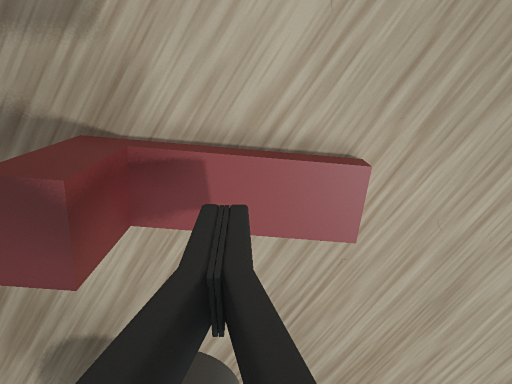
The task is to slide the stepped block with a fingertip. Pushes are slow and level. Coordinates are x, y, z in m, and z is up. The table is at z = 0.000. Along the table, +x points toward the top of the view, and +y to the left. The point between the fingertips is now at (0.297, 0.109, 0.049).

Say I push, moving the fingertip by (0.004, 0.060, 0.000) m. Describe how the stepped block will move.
It slides along with almost no turn.

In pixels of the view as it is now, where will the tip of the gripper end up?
(44, 222)

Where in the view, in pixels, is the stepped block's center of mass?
(165, 195)

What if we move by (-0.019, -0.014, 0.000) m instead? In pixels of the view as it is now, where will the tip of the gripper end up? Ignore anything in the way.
(266, 281)

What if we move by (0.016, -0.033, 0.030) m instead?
(353, 228)

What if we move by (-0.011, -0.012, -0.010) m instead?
(262, 246)

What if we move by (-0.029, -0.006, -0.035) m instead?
(246, 254)

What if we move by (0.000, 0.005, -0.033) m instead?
(221, 198)

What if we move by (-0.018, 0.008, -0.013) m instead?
(209, 258)

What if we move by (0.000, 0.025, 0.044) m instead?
(87, 326)
